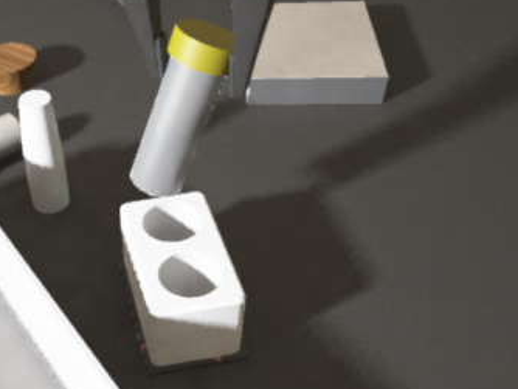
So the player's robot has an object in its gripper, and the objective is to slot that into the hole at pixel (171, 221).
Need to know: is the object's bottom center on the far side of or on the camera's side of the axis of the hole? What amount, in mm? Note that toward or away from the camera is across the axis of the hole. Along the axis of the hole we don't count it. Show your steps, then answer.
Bottom at (154, 184), hole at (171, 221)
Gap along the axis ≈ 12.1 mm
Pushed straight in, it lands at (154, 204)
Its miss has a component of 17.8 px away from the camera
Scale that way ≈ 1.43 px/mm
Offset = 17.8 / 1.43 = 12.4 mm
Answer: Far side, 12.4 mm
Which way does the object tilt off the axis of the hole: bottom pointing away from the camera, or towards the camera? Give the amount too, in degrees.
Towards, 9 degrees
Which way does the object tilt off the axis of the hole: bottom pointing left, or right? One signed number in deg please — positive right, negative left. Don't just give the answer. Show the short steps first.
Bottom at (154, 184)
50 mm back along its center line: (192, 82)
If it were straight, that would be at (152, 85)
The difference has a component of 40.3 px right
At about 2.47 px/mm, that's 40.3 / 2.47 = 16.3 mm
Its back end leans asin(16.3 / 50) = 19° that way, so its bottom points left
Answer: -19
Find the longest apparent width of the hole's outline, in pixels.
61 px
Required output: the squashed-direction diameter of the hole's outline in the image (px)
40 px
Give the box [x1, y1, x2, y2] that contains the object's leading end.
[132, 171, 176, 197]
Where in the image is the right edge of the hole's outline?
(202, 221)
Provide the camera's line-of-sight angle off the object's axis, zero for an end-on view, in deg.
62 degrees
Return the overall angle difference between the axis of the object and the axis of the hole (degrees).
21 degrees
